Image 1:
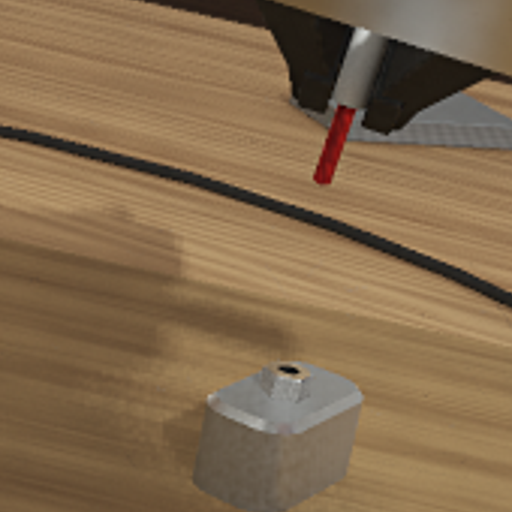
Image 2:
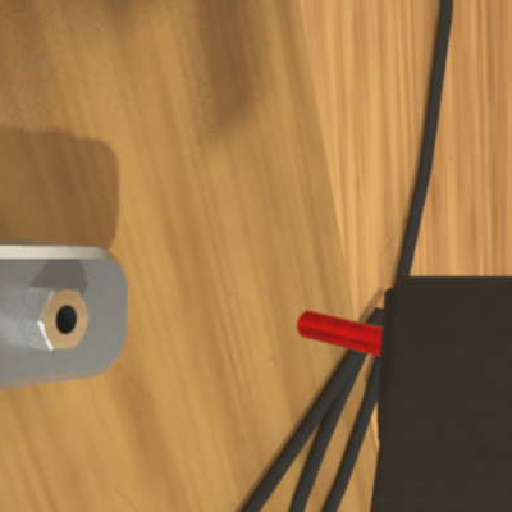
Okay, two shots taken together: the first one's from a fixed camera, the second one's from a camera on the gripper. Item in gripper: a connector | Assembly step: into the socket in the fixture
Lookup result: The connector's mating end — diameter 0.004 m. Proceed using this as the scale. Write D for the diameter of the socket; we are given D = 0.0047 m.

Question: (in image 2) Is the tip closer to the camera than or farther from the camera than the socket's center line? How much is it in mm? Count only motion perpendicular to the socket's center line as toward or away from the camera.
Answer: 4.3 mm farther

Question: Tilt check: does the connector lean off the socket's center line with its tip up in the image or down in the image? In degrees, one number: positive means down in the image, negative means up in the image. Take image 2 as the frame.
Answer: -5

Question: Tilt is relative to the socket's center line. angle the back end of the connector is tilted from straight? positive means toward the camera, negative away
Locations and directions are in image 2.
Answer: -5°

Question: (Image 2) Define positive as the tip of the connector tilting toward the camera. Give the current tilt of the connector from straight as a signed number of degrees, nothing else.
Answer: 5
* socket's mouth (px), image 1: [288, 370]
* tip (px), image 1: [320, 183]
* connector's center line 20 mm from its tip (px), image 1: [351, 94]
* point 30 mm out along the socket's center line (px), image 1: [315, 238]
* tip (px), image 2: [301, 322]
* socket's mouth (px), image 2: [66, 319]
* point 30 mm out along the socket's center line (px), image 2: [222, 342]
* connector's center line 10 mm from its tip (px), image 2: [363, 337]
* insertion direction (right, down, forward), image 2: [-0.89, -0.14, 0.43]
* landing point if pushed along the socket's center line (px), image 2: [89, 294]
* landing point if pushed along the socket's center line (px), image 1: [285, 358]
